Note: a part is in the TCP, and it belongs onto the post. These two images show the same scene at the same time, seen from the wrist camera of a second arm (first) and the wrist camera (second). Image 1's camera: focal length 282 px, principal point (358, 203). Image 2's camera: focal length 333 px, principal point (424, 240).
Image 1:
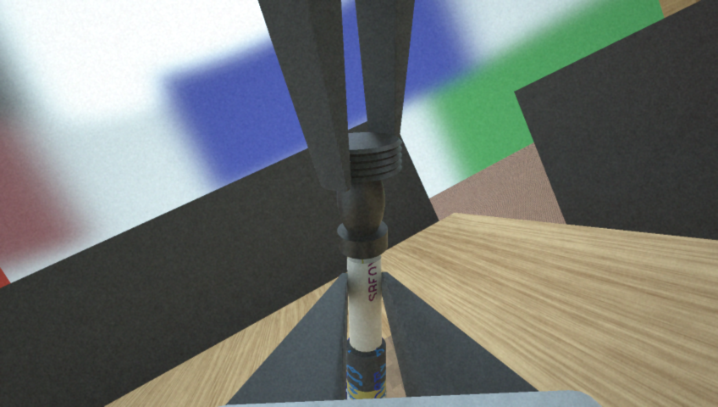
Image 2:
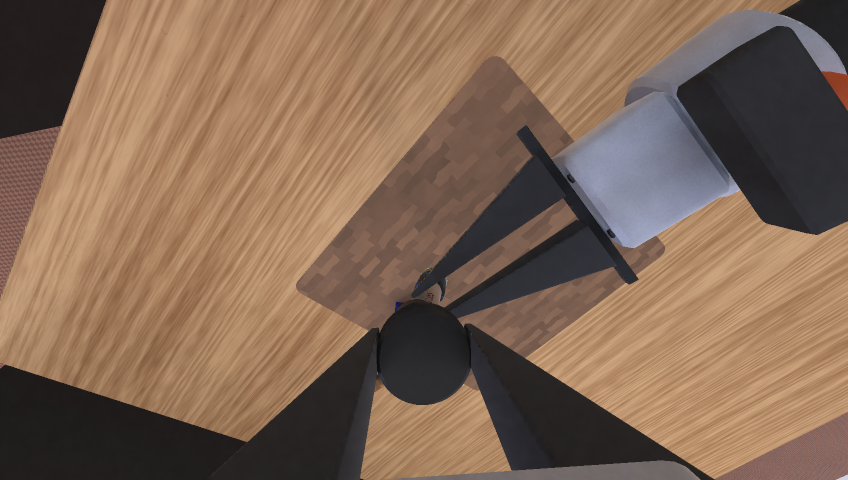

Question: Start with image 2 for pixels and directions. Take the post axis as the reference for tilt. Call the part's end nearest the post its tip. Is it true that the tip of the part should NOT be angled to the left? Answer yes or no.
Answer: yes
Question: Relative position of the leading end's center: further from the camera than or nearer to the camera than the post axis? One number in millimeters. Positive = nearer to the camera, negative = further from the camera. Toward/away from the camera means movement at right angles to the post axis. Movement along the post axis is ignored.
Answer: -2
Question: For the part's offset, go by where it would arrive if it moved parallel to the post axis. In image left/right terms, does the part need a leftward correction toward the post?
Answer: No
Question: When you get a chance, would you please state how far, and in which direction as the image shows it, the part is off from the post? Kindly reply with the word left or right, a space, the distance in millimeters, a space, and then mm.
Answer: left 1 mm
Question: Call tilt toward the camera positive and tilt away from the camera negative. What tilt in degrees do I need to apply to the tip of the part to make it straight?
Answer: +10°
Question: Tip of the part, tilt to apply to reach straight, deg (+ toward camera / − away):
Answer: 10°
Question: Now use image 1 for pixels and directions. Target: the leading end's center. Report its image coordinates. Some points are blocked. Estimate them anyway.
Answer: (363, 245)
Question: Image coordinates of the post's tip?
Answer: (364, 253)
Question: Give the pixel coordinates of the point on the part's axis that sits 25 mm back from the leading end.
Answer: (361, 203)
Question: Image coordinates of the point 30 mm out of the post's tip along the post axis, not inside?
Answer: (363, 198)
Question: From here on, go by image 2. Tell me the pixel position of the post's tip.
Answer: (419, 316)
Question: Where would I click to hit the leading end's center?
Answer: (416, 321)
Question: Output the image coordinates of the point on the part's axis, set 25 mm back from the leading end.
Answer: (419, 334)
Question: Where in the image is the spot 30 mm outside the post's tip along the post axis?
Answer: (412, 337)
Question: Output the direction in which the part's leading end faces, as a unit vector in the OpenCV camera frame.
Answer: [-0.09, -0.02, 1.00]
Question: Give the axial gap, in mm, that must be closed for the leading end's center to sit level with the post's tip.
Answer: 4 mm
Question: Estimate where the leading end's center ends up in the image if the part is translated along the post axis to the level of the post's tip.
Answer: (417, 319)
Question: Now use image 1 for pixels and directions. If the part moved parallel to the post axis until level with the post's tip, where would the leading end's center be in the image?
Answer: (363, 251)
